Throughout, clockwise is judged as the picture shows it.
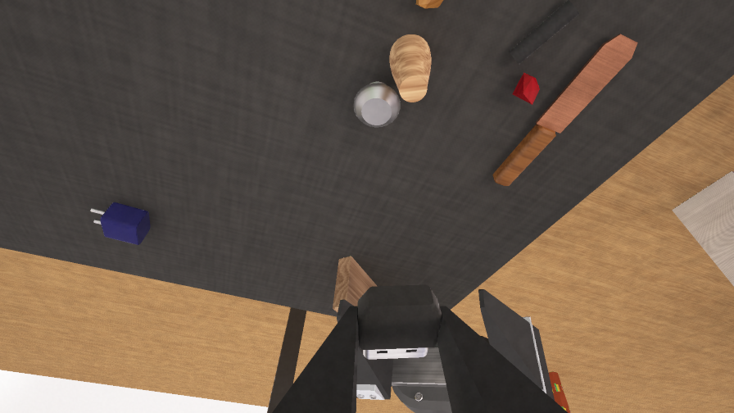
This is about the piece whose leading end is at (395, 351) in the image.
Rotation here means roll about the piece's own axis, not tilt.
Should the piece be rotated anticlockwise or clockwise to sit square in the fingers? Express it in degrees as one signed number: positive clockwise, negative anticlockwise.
+2
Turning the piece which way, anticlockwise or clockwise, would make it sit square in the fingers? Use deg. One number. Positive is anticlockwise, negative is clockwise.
-2
